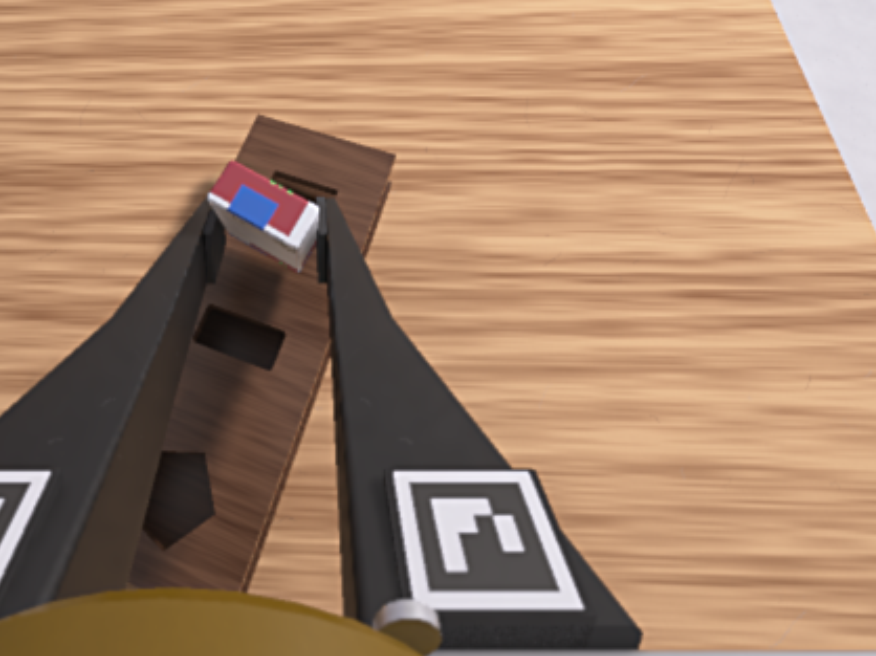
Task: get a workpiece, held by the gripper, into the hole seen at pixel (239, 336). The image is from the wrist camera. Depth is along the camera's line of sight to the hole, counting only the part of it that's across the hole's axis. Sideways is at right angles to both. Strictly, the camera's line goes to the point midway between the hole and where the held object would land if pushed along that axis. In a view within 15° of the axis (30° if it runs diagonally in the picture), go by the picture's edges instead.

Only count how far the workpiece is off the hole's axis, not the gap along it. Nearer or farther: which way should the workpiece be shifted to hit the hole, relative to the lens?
Nearer

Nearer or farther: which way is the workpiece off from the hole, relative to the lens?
Farther

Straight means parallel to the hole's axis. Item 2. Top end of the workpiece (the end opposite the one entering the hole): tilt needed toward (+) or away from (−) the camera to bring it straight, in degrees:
-13°

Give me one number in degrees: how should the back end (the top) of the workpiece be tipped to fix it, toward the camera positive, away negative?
-13°

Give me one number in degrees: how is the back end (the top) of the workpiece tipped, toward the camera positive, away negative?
+13°

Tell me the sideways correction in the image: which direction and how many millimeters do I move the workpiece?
Left, 17.2 mm

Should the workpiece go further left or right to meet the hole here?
left

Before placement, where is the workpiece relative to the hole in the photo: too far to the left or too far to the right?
It's too far to the right.

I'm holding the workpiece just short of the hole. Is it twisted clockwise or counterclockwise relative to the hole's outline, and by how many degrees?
Clockwise, 9 degrees.

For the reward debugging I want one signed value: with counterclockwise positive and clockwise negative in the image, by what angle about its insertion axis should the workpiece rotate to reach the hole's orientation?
9°

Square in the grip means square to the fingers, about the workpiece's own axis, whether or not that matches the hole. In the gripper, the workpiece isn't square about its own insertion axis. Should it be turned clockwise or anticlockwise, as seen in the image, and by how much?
anticlockwise, 30°

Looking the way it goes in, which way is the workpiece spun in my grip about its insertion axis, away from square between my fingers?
Clockwise

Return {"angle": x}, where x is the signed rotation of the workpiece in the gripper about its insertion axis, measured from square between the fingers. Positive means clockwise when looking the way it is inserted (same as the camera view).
{"angle": 30}
